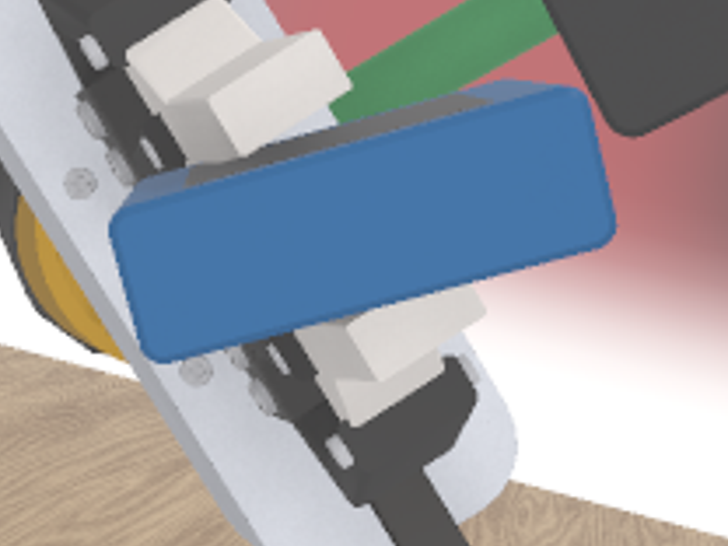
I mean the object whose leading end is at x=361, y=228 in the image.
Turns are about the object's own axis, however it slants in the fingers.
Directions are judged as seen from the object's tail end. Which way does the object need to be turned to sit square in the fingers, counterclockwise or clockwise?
Clockwise
